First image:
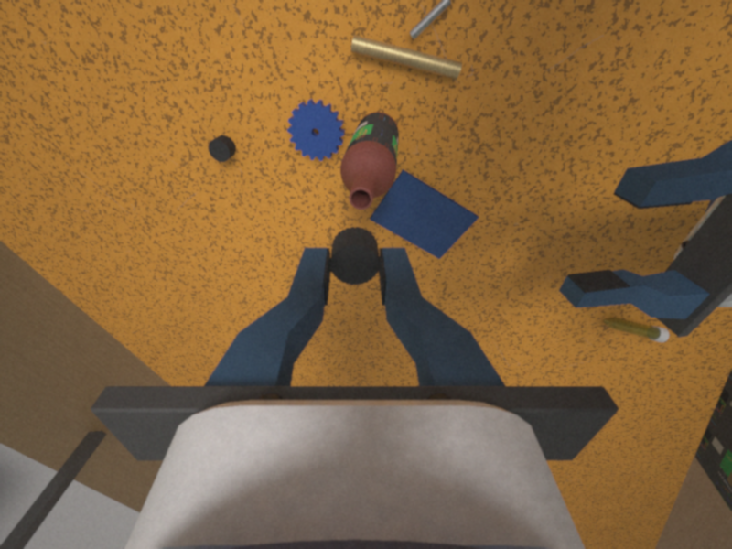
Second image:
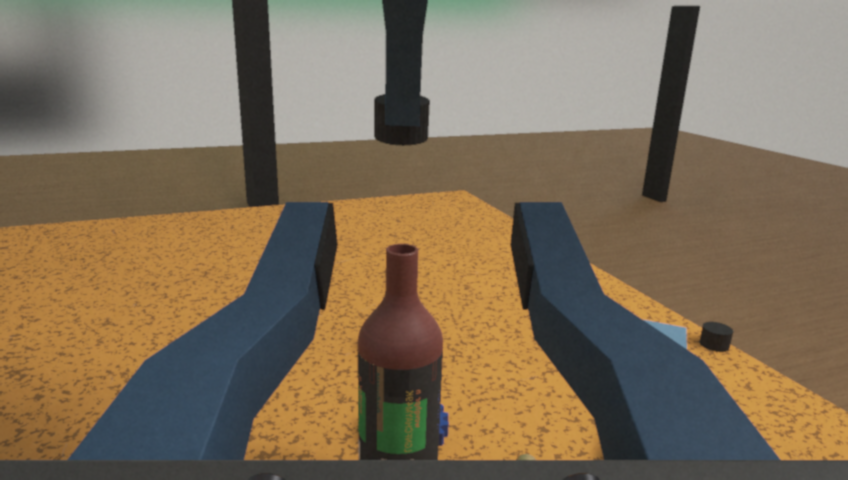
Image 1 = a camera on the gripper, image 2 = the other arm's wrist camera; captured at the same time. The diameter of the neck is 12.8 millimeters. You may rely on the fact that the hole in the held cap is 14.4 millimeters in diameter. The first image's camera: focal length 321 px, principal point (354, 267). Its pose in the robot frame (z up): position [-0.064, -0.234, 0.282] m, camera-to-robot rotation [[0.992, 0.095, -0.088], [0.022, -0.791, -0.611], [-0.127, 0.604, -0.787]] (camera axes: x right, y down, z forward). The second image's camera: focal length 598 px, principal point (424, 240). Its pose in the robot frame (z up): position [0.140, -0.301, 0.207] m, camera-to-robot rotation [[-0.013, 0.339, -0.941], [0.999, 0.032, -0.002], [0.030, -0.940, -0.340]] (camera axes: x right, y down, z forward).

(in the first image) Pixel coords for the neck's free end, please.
(360, 199)
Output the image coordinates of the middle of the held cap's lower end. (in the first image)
(354, 246)
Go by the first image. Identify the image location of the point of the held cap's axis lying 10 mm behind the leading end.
(354, 260)
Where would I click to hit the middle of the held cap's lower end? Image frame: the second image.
(401, 137)
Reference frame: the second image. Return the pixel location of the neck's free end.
(402, 248)
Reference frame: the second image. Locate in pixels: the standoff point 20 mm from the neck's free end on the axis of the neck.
(403, 199)
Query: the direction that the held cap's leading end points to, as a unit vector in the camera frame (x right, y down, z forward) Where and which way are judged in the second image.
[-0.04, 0.89, 0.46]
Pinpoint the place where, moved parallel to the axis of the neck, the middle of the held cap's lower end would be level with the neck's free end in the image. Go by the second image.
(399, 251)
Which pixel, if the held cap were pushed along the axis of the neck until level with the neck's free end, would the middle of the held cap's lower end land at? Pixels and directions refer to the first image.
(365, 201)
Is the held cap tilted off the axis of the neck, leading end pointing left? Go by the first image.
Yes
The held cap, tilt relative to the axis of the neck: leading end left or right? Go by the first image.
Left
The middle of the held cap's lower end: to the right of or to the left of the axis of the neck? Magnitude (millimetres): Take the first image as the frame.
Right, 3 mm
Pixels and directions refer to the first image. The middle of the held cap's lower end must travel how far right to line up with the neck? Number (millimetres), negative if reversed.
-3
